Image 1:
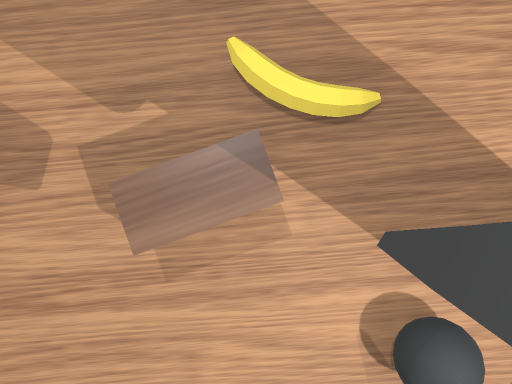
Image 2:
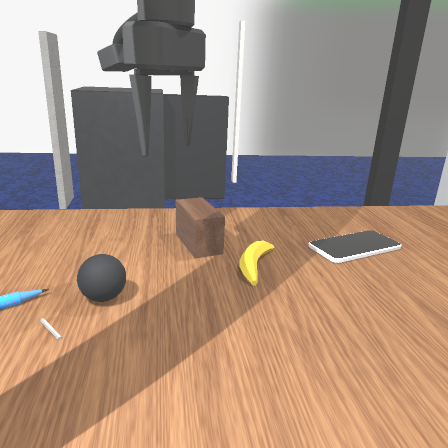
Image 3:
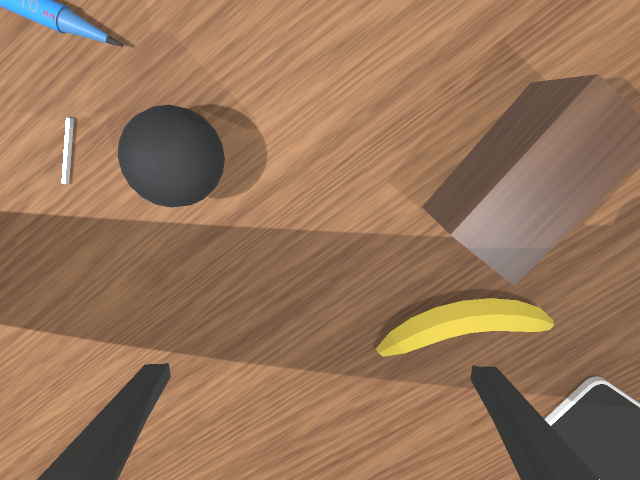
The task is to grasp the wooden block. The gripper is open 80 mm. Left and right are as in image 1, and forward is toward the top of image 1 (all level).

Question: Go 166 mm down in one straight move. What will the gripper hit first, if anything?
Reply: Nothing
